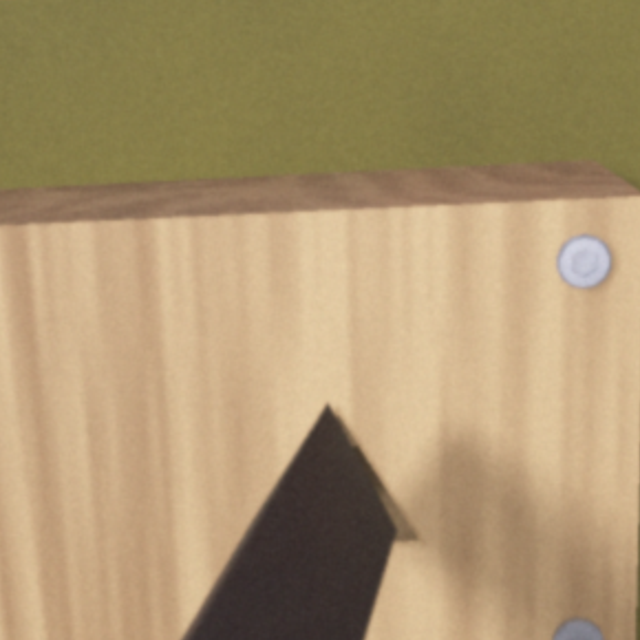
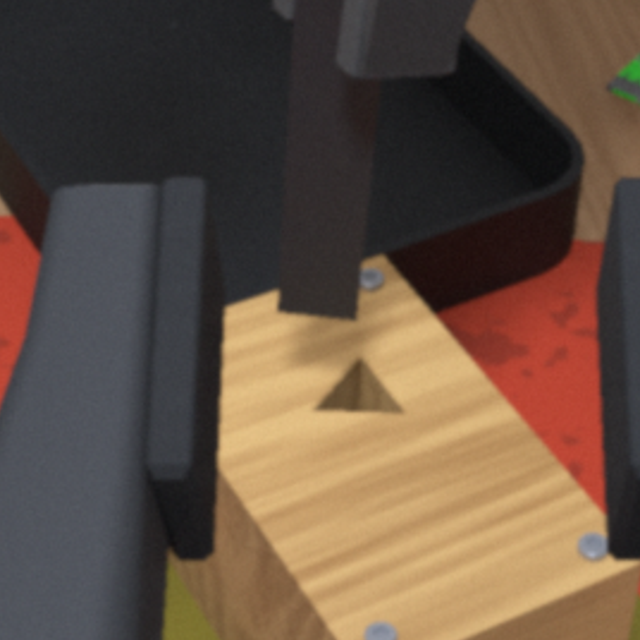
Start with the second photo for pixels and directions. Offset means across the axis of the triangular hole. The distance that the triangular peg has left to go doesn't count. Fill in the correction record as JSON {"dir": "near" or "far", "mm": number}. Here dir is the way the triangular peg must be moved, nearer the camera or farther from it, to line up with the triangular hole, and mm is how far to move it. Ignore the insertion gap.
{"dir": "far", "mm": 4}
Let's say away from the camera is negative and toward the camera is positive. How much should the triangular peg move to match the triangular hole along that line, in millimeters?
-4 mm
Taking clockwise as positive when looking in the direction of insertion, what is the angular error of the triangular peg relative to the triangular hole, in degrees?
4°
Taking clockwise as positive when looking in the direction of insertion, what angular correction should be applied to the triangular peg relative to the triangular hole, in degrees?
-4°
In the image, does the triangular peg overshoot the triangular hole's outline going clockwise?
Yes.
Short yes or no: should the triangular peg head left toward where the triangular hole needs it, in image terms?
No
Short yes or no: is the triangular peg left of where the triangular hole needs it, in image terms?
Yes
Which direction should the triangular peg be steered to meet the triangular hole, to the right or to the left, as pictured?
It should be steered to the right.
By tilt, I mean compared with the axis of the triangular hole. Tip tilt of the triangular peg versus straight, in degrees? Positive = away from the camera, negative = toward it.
+4°
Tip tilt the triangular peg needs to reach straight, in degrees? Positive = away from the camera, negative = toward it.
-4°
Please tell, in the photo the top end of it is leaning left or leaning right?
right
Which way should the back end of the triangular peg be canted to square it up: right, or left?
It should be canted left.
